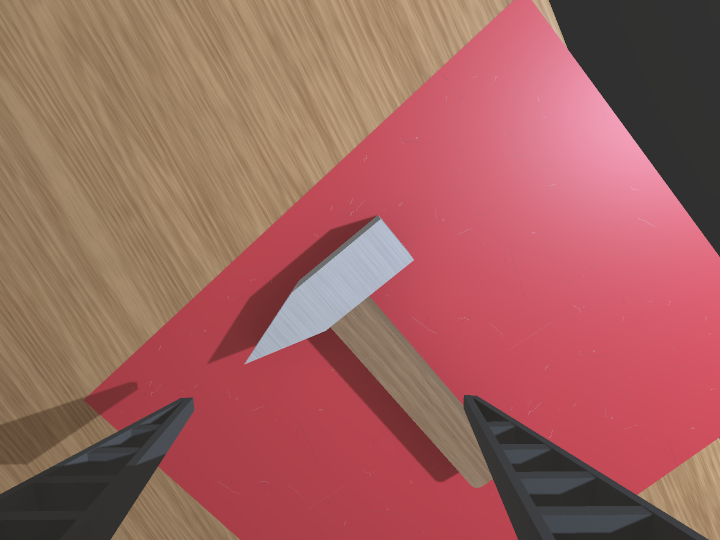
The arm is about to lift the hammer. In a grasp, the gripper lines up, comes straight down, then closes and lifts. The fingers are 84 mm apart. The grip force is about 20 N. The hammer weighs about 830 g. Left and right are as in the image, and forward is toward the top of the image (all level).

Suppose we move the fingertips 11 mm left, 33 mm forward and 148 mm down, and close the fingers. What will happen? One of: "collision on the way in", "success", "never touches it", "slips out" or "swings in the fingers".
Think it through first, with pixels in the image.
Open fingertips: (261, 237) and (393, 236)
Their height above the table: 14 mm
Way in: a finger hits the hammer at (399, 243).
Answer: collision on the way in

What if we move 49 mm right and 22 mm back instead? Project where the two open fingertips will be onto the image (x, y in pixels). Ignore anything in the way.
(350, 466) and (610, 463)

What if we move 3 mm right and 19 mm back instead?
(207, 457) and (469, 455)
